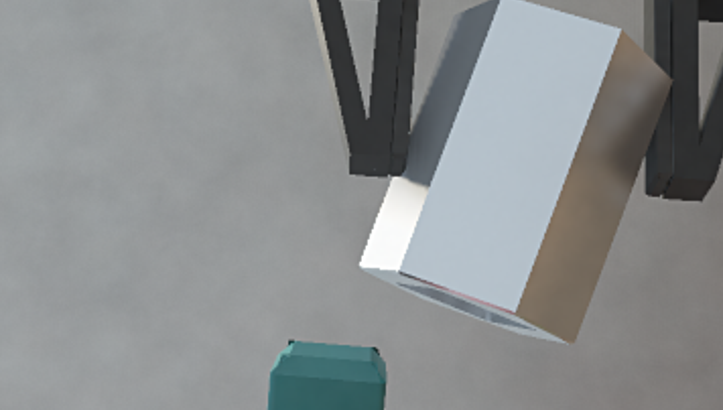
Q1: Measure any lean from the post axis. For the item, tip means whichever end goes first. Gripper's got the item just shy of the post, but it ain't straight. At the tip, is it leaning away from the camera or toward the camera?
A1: Toward

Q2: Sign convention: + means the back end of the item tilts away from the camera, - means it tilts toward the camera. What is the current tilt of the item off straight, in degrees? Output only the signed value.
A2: +12

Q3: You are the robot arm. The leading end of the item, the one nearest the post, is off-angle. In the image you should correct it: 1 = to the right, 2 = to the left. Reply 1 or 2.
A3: 1

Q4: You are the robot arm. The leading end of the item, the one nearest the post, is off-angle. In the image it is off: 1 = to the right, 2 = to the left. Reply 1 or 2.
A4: 2

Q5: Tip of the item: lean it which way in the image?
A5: Right

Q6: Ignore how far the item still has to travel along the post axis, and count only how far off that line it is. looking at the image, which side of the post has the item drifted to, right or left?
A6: right

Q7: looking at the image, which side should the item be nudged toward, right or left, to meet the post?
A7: left
